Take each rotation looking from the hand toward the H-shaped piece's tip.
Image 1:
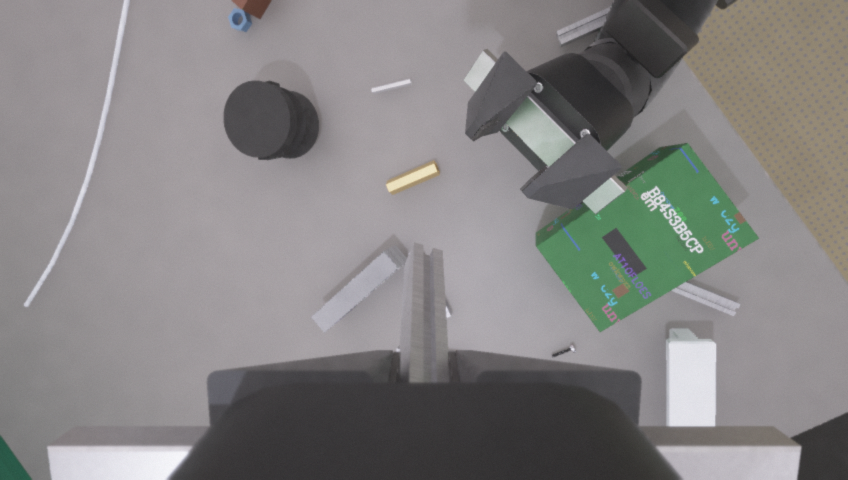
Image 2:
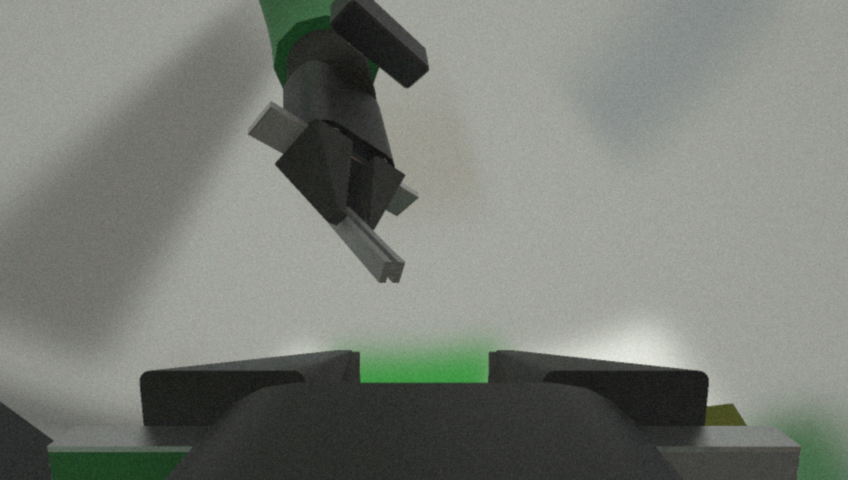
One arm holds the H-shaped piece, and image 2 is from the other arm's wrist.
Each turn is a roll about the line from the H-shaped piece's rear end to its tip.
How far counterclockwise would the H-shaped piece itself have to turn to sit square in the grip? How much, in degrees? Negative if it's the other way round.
+19
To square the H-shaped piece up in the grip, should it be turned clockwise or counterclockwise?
Counterclockwise
